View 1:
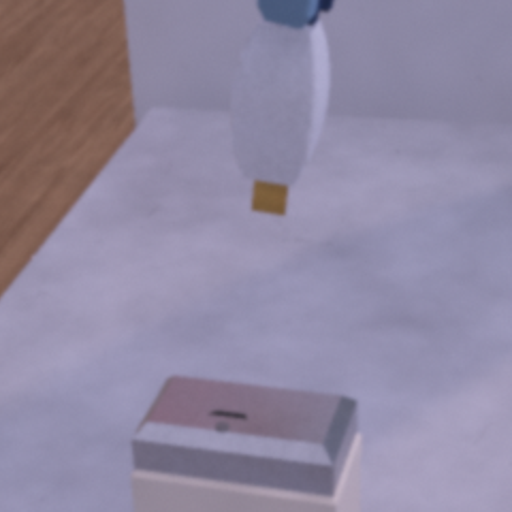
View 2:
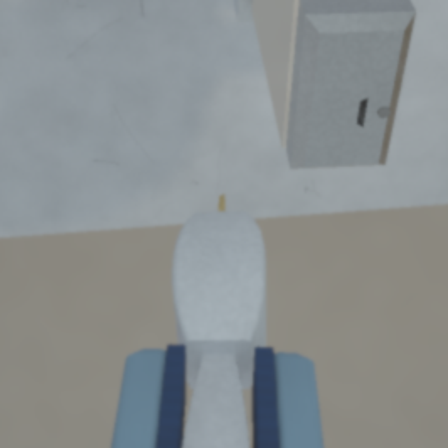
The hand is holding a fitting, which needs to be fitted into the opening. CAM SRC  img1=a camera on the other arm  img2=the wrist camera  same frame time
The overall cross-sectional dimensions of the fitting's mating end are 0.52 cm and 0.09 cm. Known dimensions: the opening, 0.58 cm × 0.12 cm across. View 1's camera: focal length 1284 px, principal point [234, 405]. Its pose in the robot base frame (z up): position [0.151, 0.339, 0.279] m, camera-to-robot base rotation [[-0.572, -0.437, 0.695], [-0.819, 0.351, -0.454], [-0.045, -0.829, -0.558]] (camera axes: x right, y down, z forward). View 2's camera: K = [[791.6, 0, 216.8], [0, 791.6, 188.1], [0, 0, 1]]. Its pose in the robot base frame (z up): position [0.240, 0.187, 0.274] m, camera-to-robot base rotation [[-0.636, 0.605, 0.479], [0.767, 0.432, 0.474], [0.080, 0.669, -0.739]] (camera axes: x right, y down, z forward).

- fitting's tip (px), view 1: [268, 212]
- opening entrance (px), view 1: [229, 414]
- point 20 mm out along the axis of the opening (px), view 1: [221, 290]
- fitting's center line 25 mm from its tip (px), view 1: [286, 42]
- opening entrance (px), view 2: [362, 112]
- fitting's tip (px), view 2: [222, 207]
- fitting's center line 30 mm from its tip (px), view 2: [218, 381]
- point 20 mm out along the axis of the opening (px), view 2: [393, 199]
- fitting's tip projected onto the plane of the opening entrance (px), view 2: [211, 117]
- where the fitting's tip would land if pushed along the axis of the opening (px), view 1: [272, 330]
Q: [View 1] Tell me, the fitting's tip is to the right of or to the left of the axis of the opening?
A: right
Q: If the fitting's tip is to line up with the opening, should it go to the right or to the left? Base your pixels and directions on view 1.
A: left
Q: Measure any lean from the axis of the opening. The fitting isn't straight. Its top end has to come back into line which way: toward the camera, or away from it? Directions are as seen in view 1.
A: toward
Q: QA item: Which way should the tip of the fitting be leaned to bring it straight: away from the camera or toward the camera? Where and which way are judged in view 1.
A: The tip should be leaned 4° away from the camera.
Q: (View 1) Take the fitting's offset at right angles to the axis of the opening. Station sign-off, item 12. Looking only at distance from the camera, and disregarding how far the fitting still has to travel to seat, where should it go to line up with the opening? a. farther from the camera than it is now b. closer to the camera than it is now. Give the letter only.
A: b
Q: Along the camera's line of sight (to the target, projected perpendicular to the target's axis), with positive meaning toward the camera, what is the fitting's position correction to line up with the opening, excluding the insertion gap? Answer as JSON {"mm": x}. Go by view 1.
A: {"mm": 23}
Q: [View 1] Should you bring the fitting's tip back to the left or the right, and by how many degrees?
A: The right, 8°
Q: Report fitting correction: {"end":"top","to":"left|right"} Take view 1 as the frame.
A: {"end":"top","to":"left"}
